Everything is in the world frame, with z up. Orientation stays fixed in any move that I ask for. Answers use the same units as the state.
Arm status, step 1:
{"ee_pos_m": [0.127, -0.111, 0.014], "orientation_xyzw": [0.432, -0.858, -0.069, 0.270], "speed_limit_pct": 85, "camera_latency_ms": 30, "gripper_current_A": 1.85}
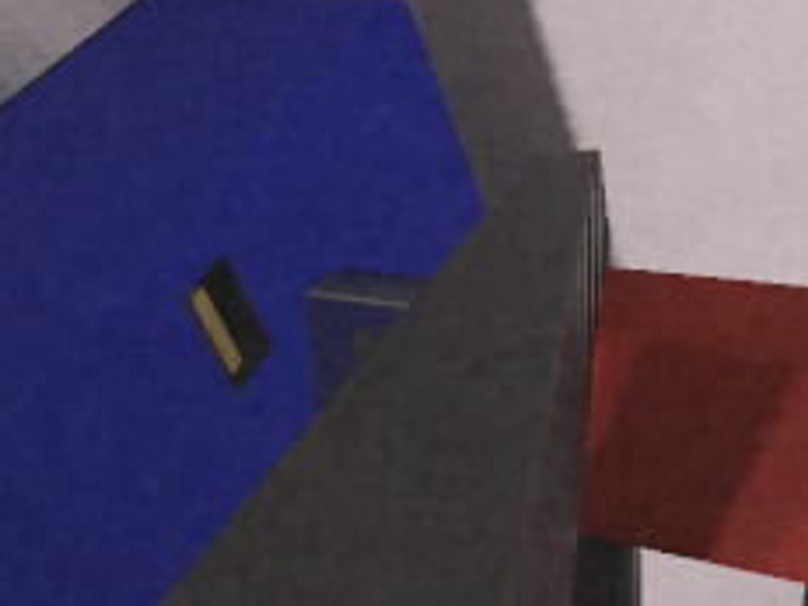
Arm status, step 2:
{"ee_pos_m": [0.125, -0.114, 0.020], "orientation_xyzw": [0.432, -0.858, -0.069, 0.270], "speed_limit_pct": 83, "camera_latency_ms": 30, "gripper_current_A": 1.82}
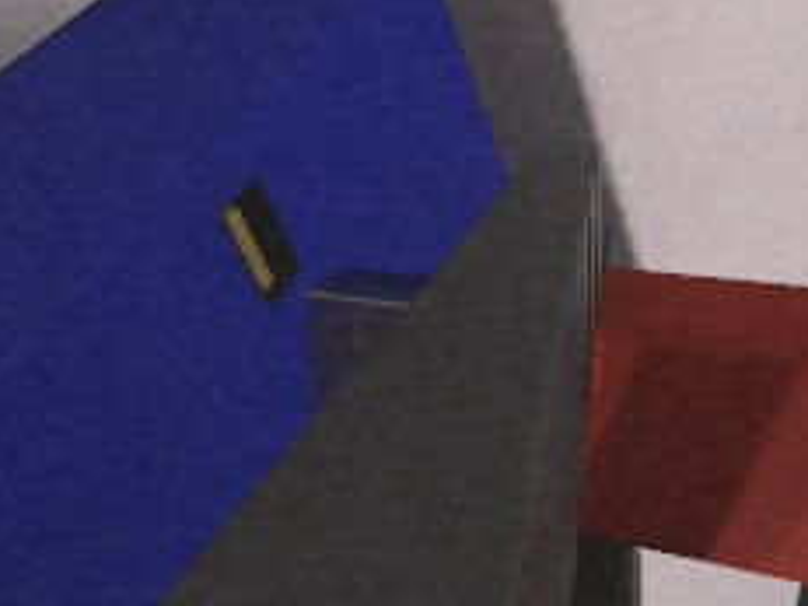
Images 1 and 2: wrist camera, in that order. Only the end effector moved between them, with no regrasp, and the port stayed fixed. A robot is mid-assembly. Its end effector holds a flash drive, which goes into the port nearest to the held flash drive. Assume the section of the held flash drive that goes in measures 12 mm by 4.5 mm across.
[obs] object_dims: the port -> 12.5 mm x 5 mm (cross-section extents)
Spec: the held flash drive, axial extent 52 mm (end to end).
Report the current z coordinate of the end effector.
0.020
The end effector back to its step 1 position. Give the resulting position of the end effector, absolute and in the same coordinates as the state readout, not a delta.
[0.127, -0.111, 0.014]
